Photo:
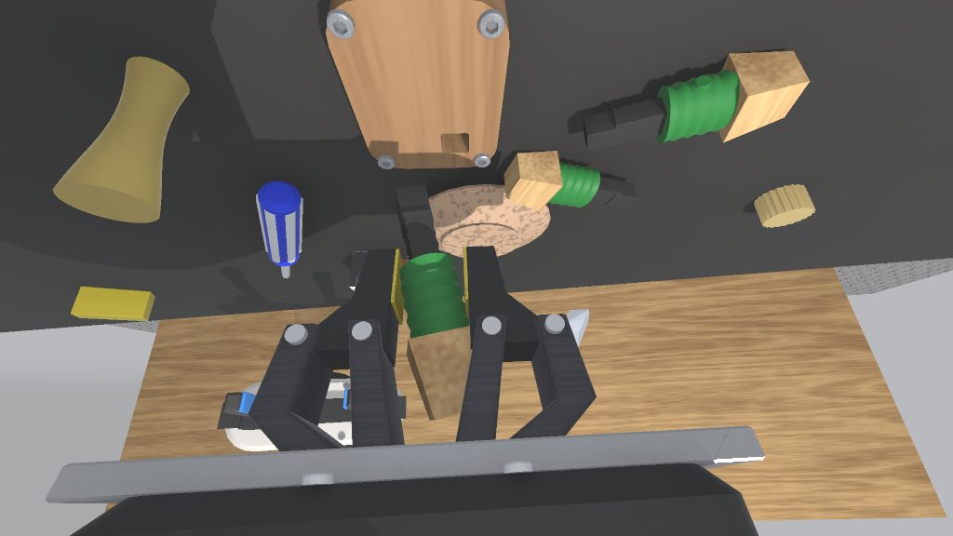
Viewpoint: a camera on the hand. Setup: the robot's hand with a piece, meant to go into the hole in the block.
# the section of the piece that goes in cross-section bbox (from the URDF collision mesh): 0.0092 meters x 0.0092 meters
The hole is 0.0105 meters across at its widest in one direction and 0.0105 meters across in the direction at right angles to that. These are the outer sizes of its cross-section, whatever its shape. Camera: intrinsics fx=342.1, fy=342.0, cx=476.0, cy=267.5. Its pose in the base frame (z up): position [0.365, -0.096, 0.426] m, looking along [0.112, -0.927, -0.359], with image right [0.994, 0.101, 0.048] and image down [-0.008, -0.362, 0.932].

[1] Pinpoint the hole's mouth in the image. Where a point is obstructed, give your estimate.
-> (455, 143)
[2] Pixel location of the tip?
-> (410, 194)
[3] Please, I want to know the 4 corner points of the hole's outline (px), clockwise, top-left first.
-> (440, 133), (469, 133), (468, 152), (442, 152)
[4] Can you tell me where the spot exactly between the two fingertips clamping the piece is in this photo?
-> (433, 261)
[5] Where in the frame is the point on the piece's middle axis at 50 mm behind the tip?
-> (443, 347)
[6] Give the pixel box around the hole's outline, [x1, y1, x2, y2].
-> [440, 133, 469, 152]
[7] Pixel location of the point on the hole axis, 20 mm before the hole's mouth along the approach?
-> (456, 187)
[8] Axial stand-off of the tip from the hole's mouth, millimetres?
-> 29.1 mm
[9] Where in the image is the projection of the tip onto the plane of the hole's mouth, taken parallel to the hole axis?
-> (411, 123)
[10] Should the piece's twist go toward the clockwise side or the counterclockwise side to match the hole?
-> counterclockwise
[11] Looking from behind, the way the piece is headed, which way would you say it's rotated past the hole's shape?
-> Clockwise.
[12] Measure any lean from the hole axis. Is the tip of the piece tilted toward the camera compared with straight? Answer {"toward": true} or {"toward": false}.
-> {"toward": false}
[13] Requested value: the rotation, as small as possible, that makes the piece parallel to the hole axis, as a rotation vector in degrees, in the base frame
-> [1, -12, 0]
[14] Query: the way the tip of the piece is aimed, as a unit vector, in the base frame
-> [-0.20, -0.03, -0.98]
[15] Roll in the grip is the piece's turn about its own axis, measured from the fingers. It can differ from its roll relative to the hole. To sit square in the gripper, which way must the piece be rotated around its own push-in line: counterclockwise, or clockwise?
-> It must be rotated counterclockwise, by 10 degrees.
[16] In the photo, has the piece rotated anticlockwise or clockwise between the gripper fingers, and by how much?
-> It has rotated 10° clockwise between the fingers.
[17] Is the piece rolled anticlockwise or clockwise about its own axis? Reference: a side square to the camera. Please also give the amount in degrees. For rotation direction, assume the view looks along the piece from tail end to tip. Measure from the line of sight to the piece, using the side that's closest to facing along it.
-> Clockwise, 9°
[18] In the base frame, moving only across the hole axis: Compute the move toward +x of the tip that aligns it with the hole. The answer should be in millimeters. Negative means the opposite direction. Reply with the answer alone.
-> 15.7
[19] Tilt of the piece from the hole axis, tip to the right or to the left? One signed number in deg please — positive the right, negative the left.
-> -12
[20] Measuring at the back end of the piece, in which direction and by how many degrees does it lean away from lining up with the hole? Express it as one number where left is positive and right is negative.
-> -12°
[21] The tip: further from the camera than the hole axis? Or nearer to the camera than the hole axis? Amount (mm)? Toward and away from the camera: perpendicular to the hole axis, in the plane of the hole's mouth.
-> Nearer, 9.1 mm
